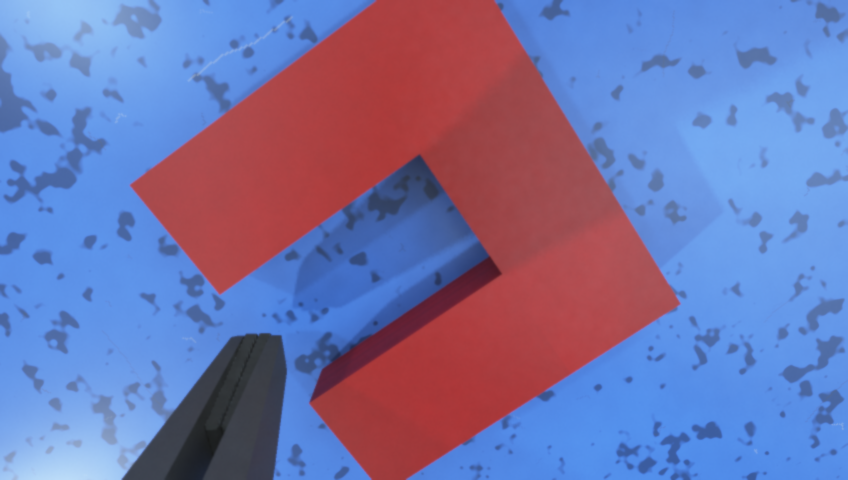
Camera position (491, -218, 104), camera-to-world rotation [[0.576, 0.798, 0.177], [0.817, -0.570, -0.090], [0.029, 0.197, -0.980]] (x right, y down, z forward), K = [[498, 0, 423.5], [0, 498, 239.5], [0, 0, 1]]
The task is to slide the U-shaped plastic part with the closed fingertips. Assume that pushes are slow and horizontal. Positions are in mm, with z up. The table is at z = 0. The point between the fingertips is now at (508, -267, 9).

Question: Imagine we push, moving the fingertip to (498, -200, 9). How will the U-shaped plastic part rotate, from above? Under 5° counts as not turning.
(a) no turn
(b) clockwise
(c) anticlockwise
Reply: b

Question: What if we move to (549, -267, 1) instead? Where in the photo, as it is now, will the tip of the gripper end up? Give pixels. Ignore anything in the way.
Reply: (384, 467)

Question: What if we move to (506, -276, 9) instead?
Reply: (217, 367)
